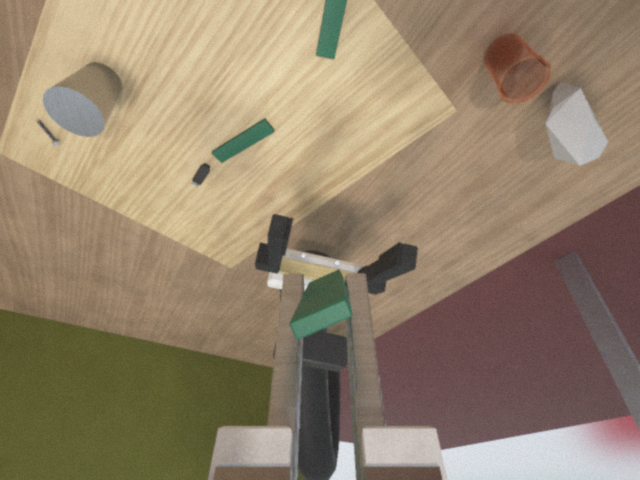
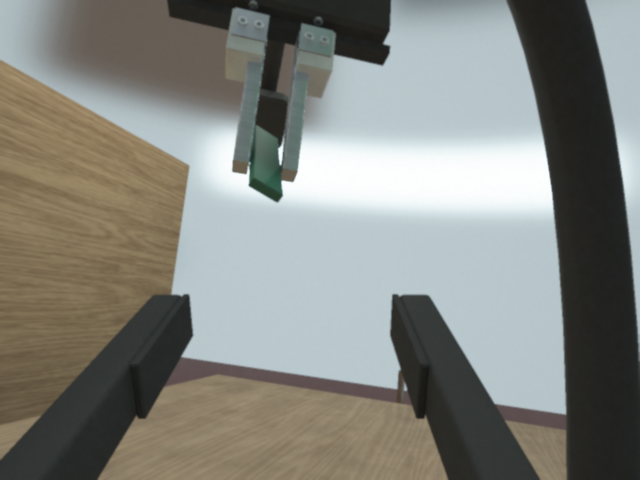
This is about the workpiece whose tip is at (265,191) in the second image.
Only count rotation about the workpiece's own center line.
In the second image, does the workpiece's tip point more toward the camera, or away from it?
toward
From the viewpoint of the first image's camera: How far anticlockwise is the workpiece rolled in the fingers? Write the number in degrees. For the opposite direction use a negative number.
24
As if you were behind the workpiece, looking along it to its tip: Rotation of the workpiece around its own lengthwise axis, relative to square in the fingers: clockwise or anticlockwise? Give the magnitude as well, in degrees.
24 deg anticlockwise
